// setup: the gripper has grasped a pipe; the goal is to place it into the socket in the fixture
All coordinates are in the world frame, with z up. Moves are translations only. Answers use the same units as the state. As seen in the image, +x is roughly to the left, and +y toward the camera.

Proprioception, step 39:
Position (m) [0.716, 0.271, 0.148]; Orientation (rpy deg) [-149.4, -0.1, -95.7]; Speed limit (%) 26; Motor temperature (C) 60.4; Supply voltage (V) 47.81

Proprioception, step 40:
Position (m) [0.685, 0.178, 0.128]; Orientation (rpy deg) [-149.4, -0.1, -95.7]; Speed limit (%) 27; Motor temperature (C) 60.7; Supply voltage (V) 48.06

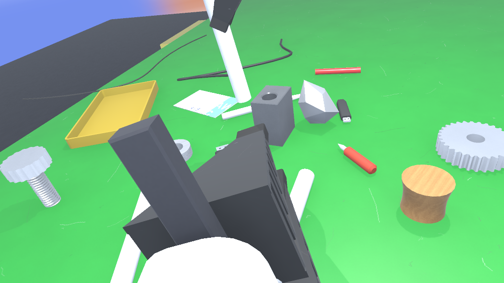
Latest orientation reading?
[-149.4, -0.1, -95.7]

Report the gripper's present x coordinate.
0.685

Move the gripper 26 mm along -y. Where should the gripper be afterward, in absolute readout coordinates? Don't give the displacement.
[0.685, 0.152, 0.128]
